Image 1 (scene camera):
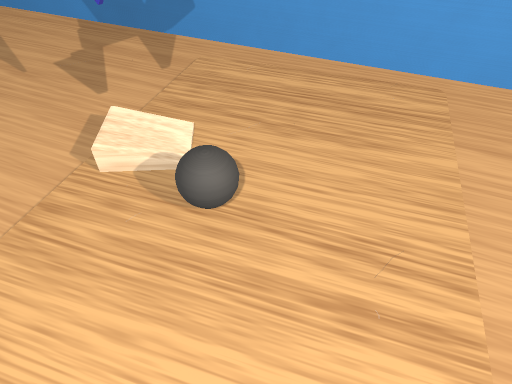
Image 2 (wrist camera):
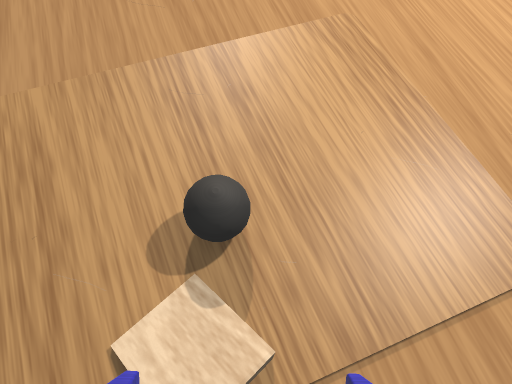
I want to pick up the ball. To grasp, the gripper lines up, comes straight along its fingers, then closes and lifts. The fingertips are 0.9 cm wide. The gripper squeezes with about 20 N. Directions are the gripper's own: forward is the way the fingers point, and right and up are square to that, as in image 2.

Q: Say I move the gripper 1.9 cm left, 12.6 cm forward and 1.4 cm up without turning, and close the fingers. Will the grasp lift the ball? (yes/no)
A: yes
